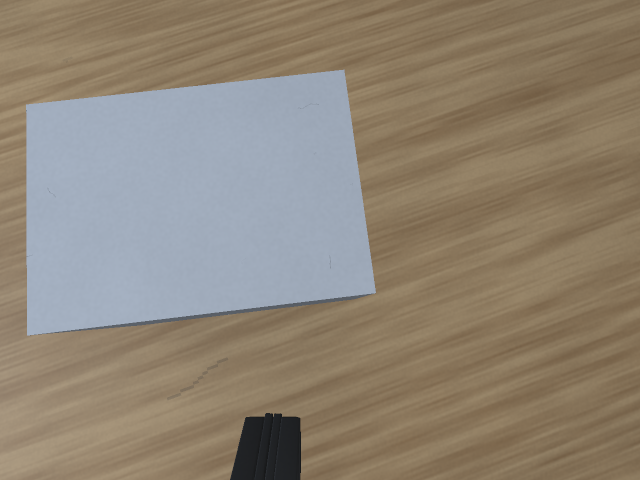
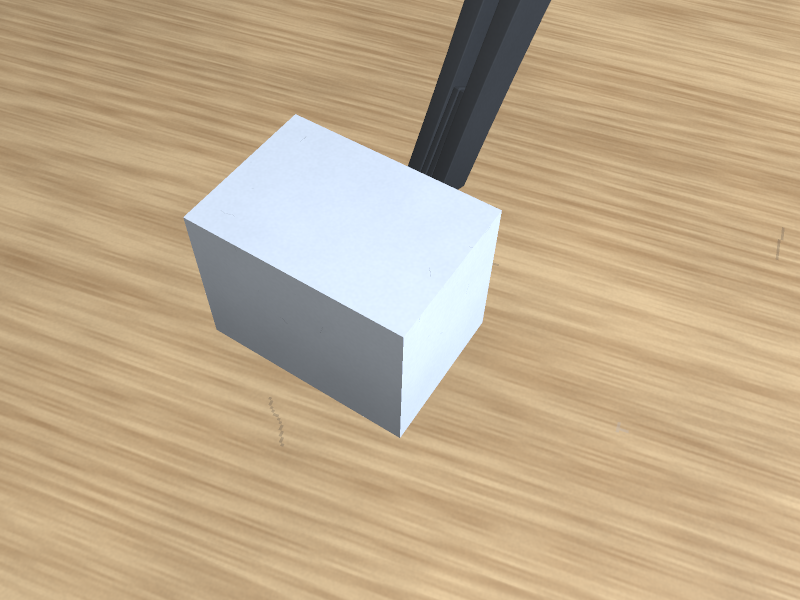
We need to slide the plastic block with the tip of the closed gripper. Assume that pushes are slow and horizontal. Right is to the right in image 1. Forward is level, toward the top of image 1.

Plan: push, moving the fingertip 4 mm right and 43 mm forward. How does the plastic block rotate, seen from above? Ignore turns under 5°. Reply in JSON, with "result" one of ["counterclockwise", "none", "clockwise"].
{"result": "counterclockwise"}

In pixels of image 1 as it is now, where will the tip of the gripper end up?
(294, 248)
